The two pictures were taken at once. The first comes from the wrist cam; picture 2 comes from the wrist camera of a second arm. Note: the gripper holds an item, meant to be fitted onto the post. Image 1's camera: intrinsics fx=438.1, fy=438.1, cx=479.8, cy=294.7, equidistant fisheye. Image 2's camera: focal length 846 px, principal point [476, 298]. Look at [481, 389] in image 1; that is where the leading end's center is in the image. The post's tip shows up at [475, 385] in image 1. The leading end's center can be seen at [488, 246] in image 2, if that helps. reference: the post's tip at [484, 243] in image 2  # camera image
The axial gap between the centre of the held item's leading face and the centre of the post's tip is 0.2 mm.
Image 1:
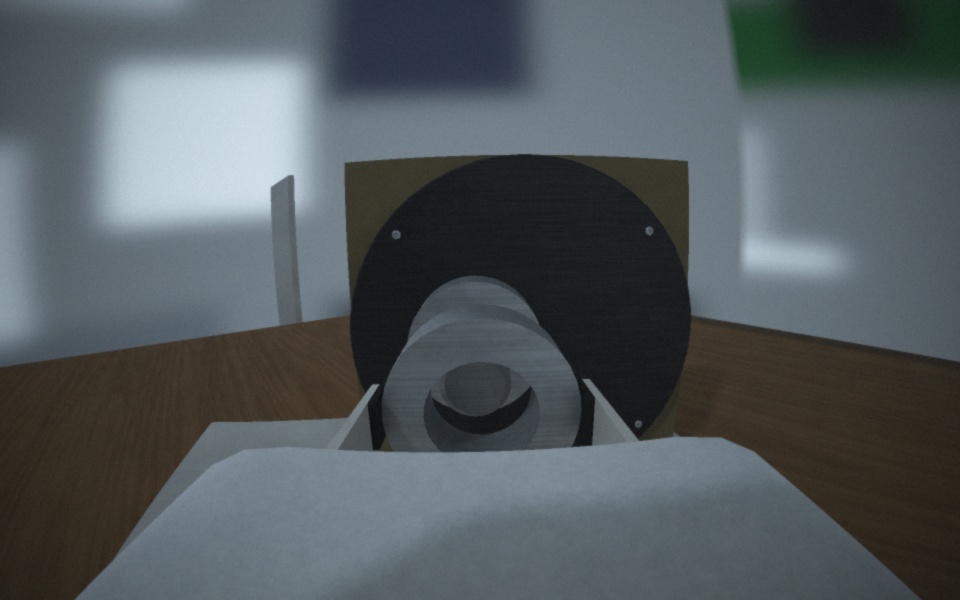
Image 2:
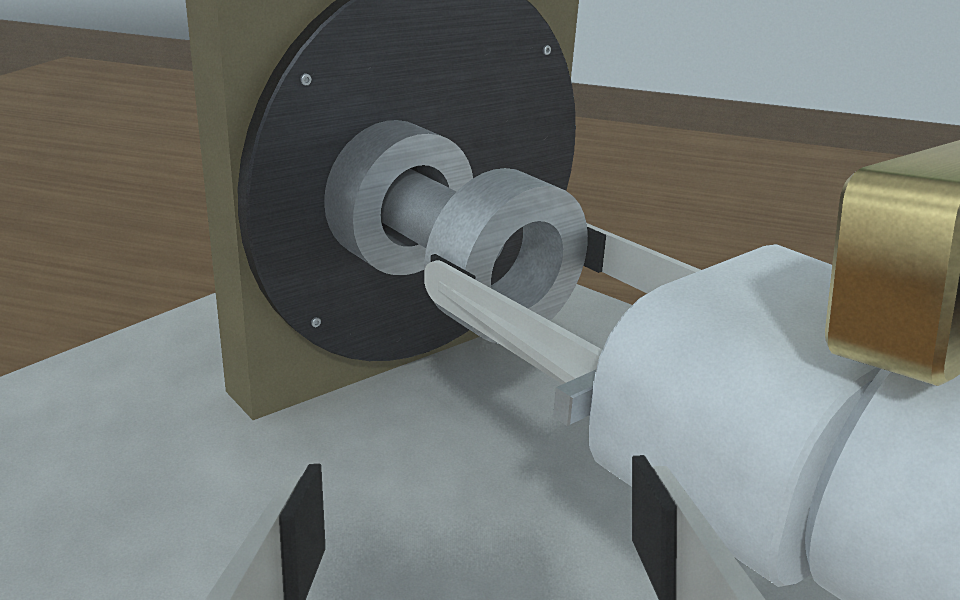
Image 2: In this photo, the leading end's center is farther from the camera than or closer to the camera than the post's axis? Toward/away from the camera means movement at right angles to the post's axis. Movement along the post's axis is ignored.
Farther
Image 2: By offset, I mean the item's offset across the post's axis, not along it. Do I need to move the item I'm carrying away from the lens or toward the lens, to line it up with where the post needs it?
I need to move it toward the lens.
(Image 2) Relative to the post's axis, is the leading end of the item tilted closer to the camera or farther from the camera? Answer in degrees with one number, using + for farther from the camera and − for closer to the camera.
0.1
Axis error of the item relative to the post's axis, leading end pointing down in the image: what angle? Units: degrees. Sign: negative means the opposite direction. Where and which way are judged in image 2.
0.1
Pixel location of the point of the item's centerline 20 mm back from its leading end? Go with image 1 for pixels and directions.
[481, 416]
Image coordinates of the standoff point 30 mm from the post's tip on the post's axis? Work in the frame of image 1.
[474, 427]
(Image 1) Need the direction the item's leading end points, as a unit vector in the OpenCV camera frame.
[-0.01, -0.16, 0.99]
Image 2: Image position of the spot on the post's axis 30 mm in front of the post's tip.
[543, 275]
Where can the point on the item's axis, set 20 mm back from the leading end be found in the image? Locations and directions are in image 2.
[526, 266]
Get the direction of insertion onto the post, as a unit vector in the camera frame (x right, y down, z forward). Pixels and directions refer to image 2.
[-0.63, -0.39, 0.67]
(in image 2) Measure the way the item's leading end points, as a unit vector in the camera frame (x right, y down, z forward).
[-0.63, -0.39, 0.67]
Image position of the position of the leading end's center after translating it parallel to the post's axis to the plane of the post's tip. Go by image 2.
[488, 245]
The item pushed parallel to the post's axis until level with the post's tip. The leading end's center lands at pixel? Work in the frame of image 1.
[481, 389]
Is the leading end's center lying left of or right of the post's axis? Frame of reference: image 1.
Right
